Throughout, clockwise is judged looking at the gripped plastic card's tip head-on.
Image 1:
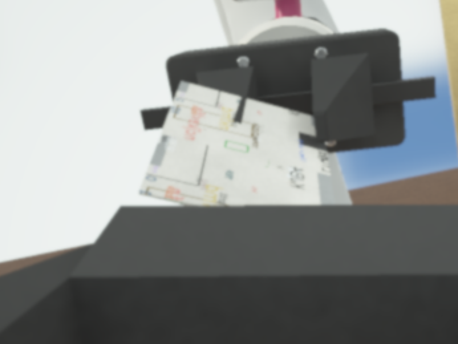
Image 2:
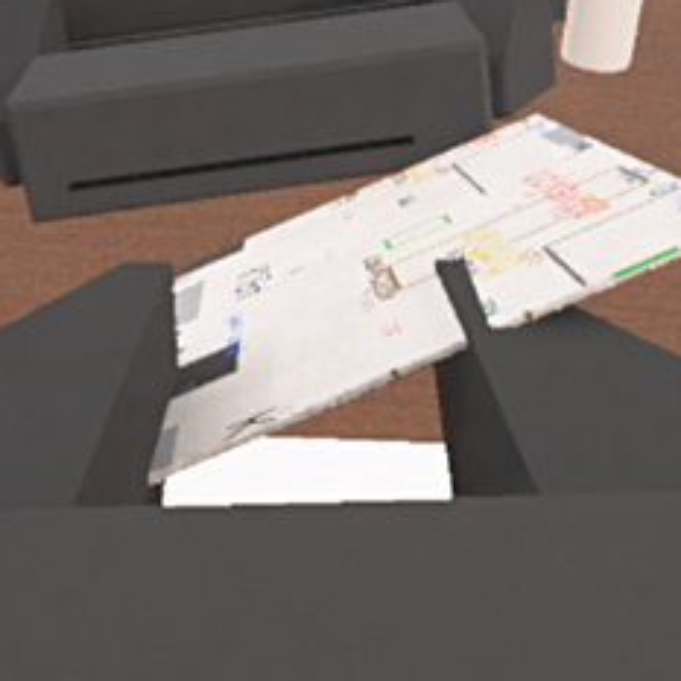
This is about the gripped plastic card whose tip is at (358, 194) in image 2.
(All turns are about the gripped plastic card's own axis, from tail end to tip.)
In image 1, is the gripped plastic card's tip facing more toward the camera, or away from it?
toward
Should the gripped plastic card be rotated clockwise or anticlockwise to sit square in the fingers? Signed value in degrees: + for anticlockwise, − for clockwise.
+23
